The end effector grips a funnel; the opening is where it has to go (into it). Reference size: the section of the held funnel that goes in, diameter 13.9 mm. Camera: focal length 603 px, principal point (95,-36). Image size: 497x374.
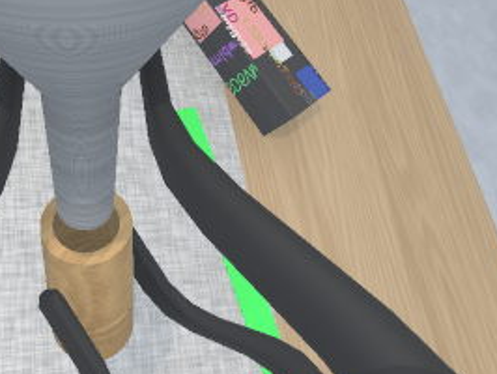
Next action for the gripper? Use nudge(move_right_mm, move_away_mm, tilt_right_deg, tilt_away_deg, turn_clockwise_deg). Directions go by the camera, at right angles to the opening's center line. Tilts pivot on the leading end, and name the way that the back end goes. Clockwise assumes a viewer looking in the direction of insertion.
nudge(0.0, 9.3, -1, 2, 0)
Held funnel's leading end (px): (85,204)
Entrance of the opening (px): (86,222)
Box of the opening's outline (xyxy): [52, 194, 119, 252]
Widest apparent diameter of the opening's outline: 67 px
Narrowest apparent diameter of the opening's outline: 57 px
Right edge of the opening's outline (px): (119,219)
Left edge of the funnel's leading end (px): (56,206)
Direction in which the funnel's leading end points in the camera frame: [0.02, 0.86, 0.51]
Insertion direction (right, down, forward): [0.04, 0.88, 0.48]
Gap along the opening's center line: 17 mm
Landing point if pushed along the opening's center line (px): (88,260)
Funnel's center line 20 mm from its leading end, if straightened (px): (80,127)
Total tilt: 2.2 degrees
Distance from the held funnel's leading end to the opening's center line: 9 mm
